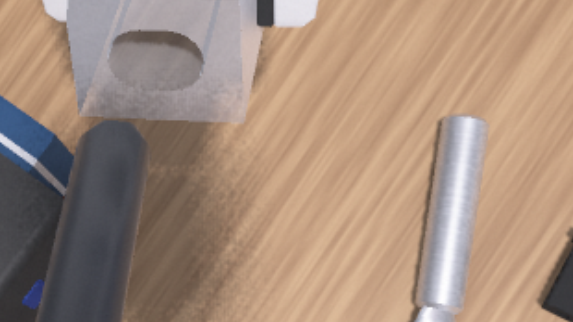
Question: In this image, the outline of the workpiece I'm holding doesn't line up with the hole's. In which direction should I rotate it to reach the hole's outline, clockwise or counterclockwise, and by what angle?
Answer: Counterclockwise, 7°.
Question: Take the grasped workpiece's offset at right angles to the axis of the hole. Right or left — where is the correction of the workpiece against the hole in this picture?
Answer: Right
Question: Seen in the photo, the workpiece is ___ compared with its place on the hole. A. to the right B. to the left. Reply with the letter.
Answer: B
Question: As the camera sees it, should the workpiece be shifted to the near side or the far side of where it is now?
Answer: the near side
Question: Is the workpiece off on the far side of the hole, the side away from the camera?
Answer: Yes
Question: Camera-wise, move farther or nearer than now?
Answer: Nearer
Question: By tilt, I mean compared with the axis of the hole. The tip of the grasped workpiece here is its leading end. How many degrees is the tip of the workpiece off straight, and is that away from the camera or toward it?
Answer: 3°, toward the camera
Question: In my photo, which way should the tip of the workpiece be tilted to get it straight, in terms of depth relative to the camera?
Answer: Away from the camera
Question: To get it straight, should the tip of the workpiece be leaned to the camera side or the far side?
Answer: Lean it 3° to the far side.
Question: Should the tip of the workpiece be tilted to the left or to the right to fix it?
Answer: The tip should be tilted to the right.
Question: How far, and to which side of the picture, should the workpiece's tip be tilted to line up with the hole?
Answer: 4° to the right
